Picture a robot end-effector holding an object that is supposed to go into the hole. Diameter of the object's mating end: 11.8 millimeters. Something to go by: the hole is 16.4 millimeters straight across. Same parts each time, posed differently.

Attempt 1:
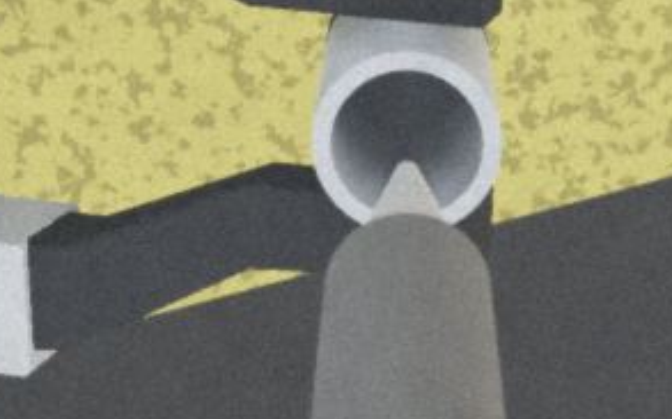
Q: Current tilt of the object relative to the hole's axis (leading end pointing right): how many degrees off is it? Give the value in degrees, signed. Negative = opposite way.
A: 0.0
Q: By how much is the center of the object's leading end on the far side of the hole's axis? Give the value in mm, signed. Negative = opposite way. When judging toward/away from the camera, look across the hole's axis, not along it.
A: 0.0
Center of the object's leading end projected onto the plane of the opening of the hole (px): (406,145)

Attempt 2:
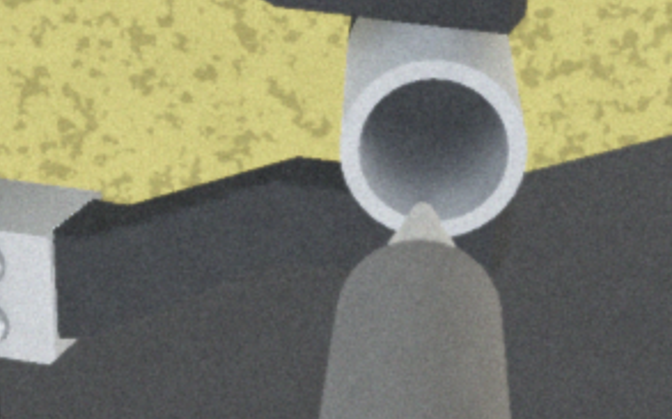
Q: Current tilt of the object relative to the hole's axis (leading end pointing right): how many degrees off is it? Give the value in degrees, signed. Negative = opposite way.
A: 1.1
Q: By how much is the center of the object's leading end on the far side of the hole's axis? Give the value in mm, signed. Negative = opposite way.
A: 2.3
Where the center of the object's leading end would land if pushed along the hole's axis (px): (421,171)

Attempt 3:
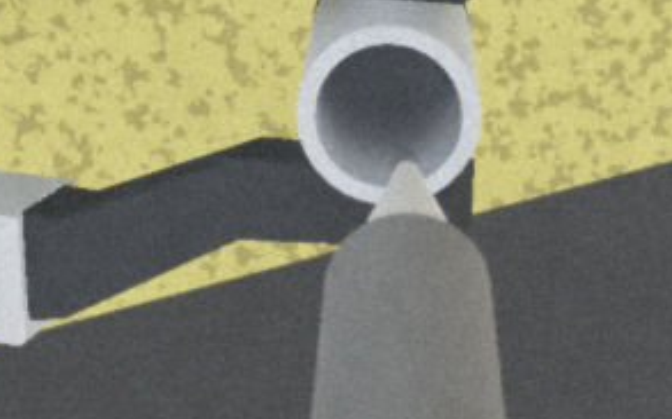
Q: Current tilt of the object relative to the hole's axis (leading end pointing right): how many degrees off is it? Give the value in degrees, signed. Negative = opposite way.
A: 0.0
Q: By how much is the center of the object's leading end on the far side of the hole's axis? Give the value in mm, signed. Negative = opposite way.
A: 0.6
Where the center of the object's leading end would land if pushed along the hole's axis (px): (406,122)

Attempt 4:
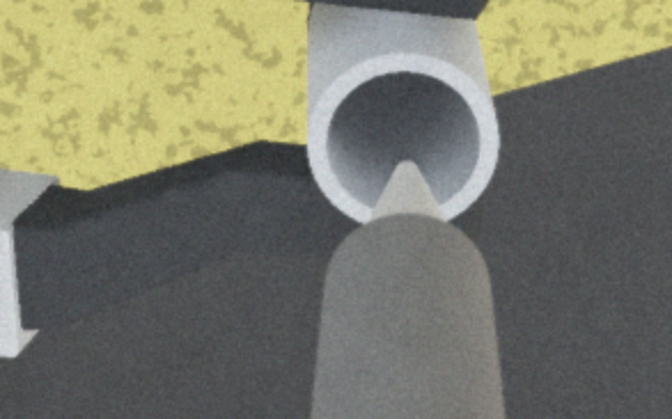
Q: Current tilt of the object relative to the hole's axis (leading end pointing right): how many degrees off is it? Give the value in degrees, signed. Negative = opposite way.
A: 1.8
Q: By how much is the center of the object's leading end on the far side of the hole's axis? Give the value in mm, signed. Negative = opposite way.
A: -0.3
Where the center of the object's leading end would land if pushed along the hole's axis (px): (403,141)

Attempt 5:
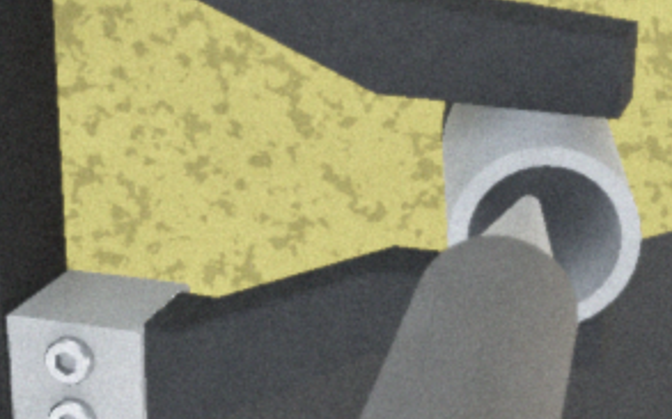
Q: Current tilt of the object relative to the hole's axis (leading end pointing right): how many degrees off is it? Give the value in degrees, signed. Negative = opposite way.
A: 7.8
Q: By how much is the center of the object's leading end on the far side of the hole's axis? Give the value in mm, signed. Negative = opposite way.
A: -4.6
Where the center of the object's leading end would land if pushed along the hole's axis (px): (527,200)
